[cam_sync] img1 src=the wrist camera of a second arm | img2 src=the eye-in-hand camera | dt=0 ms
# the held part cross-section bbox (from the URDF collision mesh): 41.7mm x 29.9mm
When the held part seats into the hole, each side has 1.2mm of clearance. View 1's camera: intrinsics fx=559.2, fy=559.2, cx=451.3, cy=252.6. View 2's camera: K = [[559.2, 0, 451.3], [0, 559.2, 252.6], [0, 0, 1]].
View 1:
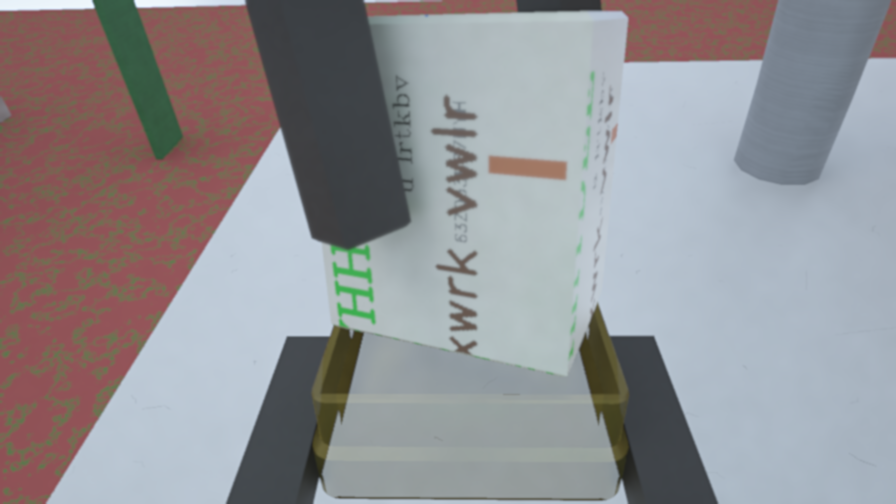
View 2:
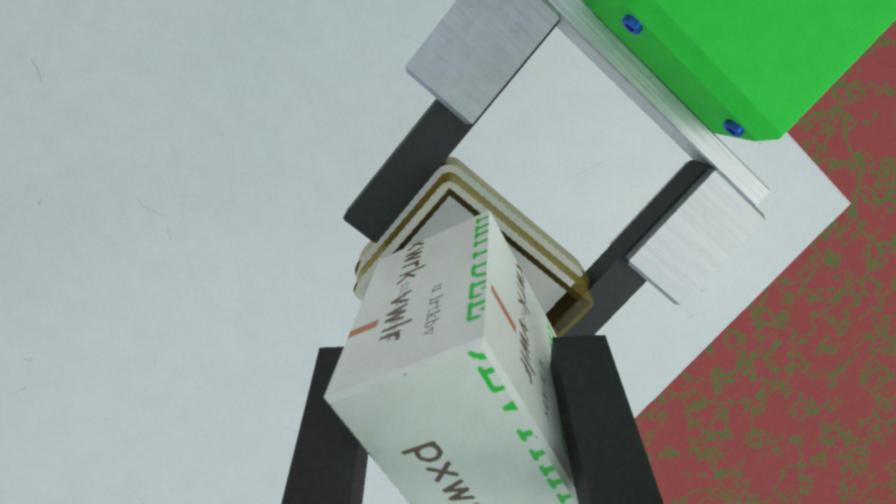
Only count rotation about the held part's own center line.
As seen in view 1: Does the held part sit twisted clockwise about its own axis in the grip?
no
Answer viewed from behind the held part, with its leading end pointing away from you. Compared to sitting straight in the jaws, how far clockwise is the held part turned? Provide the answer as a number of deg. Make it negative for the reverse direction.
-25
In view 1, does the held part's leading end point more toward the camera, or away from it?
away
